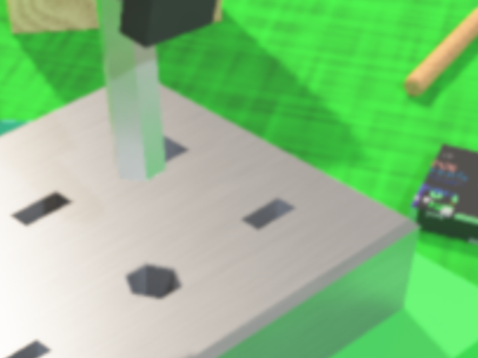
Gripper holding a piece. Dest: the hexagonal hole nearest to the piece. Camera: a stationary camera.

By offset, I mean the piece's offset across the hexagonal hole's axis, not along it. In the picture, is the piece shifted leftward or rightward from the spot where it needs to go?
It's shifted leftward.
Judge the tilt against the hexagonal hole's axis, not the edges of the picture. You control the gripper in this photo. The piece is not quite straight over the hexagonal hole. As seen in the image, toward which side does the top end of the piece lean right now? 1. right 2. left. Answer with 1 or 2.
2
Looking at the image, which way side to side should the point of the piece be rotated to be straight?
Left
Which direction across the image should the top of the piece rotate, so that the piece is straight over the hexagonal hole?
Right
